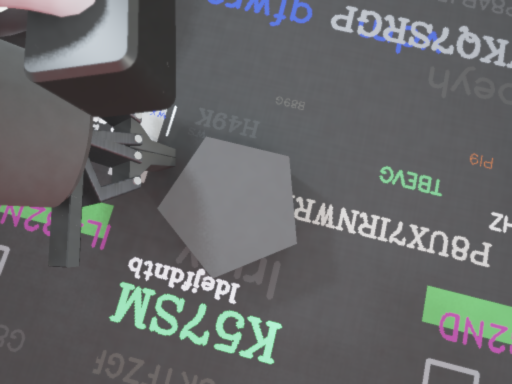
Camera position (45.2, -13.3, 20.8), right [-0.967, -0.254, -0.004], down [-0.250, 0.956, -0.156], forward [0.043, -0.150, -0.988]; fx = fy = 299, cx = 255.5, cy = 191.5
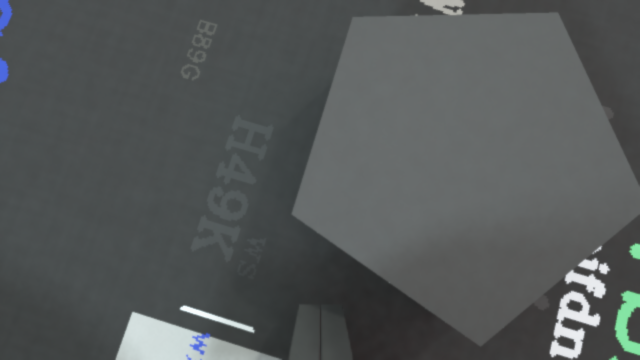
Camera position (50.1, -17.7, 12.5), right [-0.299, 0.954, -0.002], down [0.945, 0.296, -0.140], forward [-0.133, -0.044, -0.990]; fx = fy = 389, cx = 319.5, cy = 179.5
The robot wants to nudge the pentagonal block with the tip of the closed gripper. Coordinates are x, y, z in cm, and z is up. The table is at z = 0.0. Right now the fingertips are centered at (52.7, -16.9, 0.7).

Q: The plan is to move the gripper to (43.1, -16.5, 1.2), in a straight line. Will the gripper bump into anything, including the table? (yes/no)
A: yes
